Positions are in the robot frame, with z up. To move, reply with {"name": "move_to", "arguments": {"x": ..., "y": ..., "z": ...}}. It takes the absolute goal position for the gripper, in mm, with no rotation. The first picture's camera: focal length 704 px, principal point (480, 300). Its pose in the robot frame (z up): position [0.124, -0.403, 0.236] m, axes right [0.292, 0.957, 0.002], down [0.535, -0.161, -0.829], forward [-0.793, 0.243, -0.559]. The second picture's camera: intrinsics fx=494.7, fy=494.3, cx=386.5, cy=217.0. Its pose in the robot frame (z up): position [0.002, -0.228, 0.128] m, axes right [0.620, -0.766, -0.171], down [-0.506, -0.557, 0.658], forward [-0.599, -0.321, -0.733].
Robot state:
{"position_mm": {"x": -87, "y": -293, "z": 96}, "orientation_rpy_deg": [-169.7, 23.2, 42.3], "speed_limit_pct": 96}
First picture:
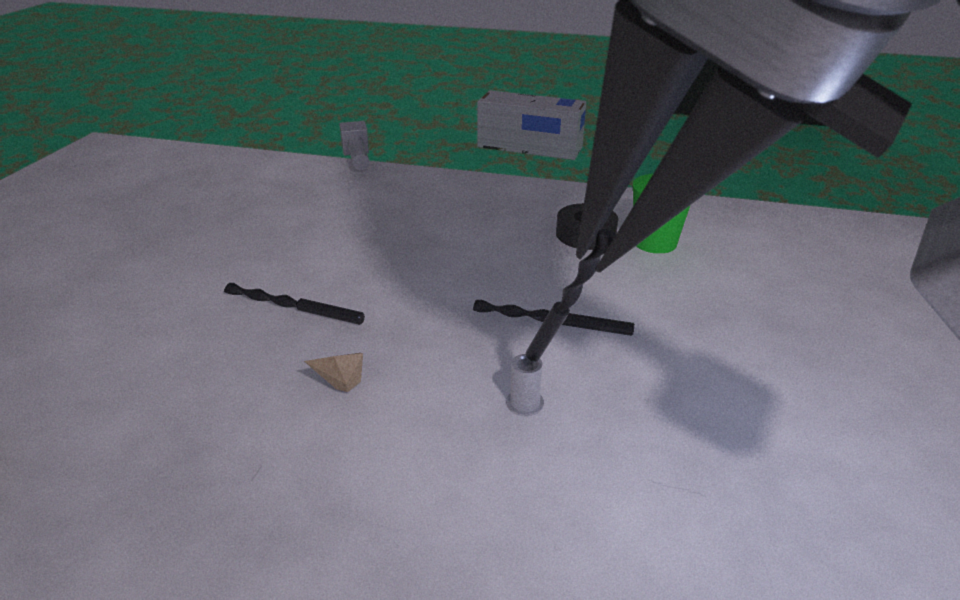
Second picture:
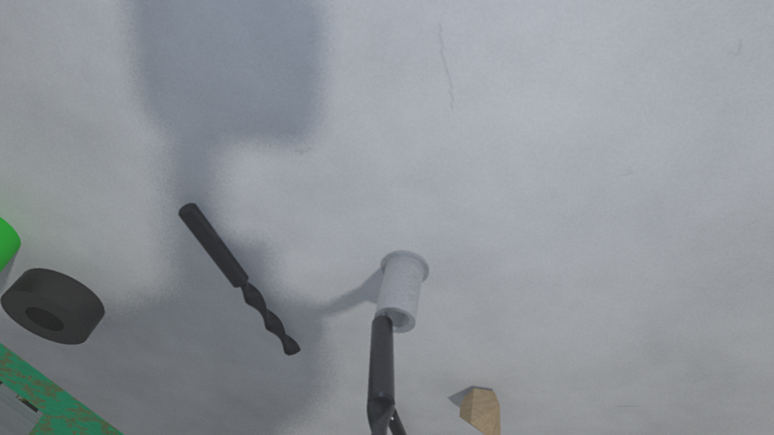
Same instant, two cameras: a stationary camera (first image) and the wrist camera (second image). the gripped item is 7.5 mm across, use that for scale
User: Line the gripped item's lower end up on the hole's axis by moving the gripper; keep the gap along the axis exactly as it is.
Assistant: {"name": "move_to", "arguments": {"x": -85, "y": -296, "z": 96}}
